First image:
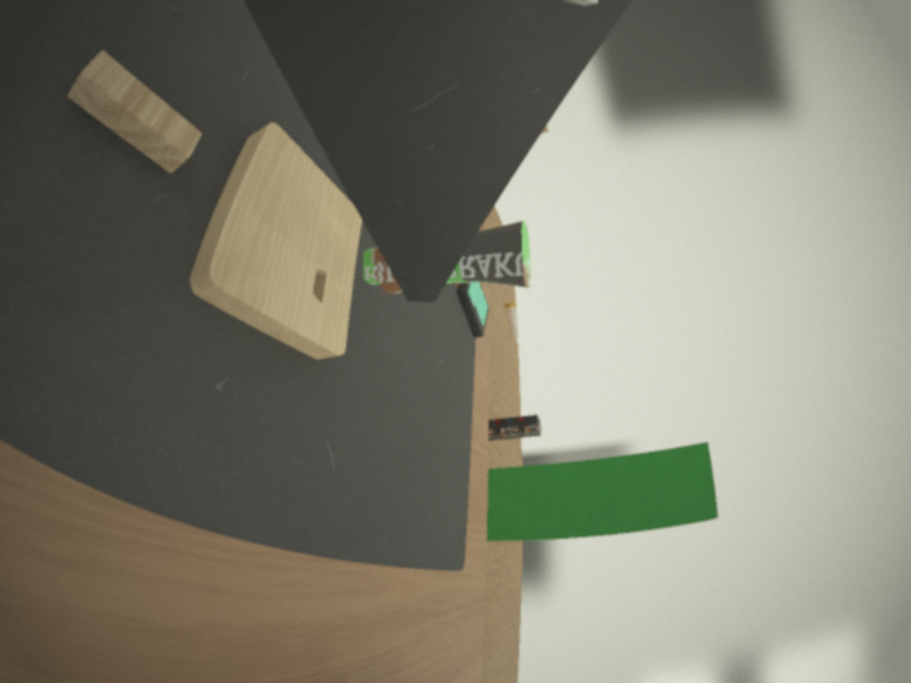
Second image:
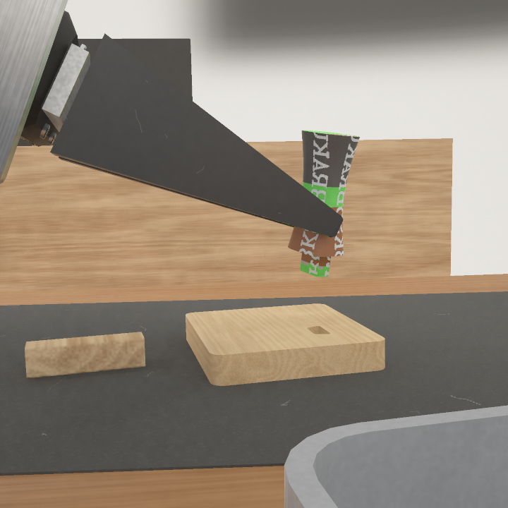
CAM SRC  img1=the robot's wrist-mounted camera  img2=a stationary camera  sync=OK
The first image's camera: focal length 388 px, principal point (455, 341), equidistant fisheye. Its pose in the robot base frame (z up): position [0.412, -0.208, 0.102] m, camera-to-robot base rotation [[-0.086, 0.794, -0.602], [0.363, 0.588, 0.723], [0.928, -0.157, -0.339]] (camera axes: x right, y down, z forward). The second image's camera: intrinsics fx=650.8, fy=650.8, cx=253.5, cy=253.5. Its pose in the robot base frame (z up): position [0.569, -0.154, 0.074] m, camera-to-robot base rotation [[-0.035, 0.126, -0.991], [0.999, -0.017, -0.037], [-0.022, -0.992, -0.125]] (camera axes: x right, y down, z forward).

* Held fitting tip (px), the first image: (367, 265)
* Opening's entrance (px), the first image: (319, 284)
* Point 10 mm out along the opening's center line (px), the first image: (340, 277)
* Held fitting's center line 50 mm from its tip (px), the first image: (513, 255)
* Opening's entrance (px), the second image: (317, 330)
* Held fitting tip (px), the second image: (312, 273)
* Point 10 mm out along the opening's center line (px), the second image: (317, 305)
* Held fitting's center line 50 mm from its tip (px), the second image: (329, 144)
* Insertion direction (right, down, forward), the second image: [0.02, 0.99, 0.12]
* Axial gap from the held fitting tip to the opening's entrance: 22.9 mm
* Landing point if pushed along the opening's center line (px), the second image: (313, 330)
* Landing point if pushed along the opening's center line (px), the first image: (316, 281)
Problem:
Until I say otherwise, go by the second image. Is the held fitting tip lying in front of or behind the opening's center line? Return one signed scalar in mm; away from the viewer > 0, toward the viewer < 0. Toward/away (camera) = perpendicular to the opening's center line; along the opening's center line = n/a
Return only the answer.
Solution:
-0.3
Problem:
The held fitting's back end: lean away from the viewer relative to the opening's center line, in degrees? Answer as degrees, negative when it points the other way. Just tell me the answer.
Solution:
-5
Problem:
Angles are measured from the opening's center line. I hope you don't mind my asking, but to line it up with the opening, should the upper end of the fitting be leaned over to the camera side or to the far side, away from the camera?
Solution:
Far side
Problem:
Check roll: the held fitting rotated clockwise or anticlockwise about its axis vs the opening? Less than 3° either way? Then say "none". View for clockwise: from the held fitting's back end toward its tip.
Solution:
Anticlockwise
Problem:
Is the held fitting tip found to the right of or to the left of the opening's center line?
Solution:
Left
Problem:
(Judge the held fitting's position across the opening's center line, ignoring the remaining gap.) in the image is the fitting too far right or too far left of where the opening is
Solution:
too far left
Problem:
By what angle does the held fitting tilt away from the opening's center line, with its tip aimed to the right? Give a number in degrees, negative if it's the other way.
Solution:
-8
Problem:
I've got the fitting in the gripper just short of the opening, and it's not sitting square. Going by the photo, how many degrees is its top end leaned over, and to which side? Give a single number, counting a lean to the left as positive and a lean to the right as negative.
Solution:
-8°
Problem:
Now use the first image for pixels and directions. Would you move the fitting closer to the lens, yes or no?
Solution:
No
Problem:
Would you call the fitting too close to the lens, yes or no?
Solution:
Yes
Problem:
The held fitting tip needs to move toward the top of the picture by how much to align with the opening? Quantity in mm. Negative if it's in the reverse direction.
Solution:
-1.4
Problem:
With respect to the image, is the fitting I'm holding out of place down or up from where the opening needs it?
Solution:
up
